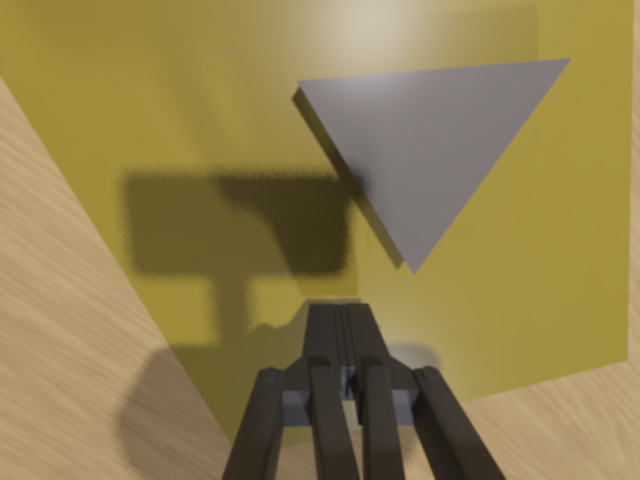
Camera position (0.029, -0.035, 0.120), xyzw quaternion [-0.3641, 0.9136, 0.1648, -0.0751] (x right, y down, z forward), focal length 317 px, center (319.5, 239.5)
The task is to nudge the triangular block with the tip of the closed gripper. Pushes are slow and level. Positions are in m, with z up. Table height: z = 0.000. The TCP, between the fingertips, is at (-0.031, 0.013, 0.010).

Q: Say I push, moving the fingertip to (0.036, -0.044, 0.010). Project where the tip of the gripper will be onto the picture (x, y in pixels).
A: (317, 80)

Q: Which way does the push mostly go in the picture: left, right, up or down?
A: up

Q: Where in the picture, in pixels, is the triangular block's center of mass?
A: (418, 147)

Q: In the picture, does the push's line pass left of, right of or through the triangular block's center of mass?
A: Left of it

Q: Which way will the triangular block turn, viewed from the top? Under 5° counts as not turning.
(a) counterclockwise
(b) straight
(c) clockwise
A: c
